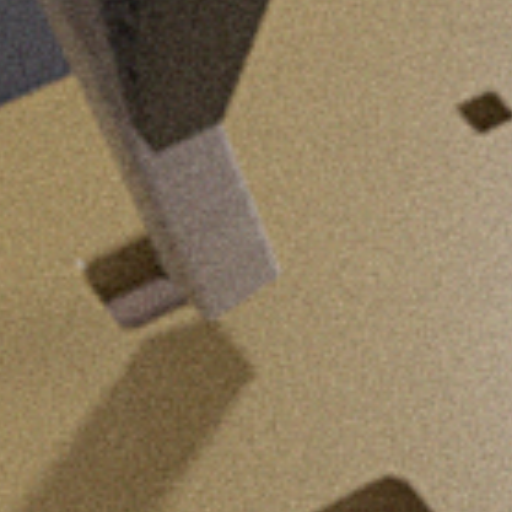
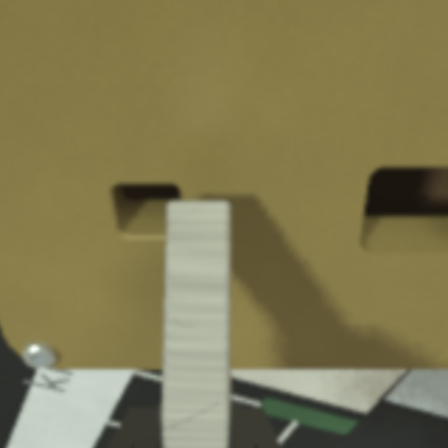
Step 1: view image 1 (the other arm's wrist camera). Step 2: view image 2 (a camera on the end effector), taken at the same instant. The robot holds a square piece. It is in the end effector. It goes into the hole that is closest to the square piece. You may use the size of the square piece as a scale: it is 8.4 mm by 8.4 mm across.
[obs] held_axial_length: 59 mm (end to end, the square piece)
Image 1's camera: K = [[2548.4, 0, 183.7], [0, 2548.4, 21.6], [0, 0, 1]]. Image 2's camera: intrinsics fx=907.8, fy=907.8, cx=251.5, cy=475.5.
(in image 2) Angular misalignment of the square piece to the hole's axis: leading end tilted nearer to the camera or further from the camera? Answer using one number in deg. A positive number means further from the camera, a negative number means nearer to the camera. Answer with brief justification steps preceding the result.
Leading end at (200, 216)
30 mm back along its center line: (197, 420)
If it were straight, that would be at (192, 394)
The difference has a component of 30.9 px further from the camera
At about 4.74 px/mm, that's 30.9 / 4.74 = 6.5 mm
Its rear end leans asin(6.5 / 30) = 13° that way, so its leading end points nearer to the camera
So: -13
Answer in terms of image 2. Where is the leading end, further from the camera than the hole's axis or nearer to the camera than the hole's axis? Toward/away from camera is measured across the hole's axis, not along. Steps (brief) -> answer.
Image 2: leading end at (200, 216), hole at (148, 211)
Image 1: leading end at (222, 272), hole at (143, 276)
Let g be the gap along the axis, d the offset away from image 2's camera, and s the offset to the right in image 2
s ≈ 7.1 mm
In image 2 it looks -0.2 mm out along the axis: 0.68 g + 0.73 d - 0.03 s = -0.2
In image 1 it looks 7.2 mm across the axis (right is positive): -0.95 d + 0.31 s = 7.2
Solving: g = 5.7 mm, d = -5.3 mm
So: Nearer
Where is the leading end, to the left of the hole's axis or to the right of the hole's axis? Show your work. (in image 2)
Leading end at (200, 216), hole at (148, 211)
Gap along the axis ≈ 5.6 mm
Pushed straight in, it lands at (201, 188)
Its miss has a component of 50.7 px to the right
Scale that way ≈ 7.1 px/mm
Offset = 50.7 / 7.1 = 7.1 mm
So: Right
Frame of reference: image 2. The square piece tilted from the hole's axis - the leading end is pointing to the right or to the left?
Left
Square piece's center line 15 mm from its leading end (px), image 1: (183, 180)
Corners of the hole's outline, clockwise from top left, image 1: (75, 265), (162, 223), (213, 288), (124, 332)
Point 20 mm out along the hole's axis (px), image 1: (128, 132)
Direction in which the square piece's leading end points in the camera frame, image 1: [0.24, 0.61, 0.76]
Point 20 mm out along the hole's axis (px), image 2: (140, 318)
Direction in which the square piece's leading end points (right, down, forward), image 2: [-0.01, -0.95, 0.32]
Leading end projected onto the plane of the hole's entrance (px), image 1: (225, 311)
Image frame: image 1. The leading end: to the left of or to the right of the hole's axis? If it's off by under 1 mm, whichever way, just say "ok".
Right
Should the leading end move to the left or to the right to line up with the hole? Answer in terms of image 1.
Left
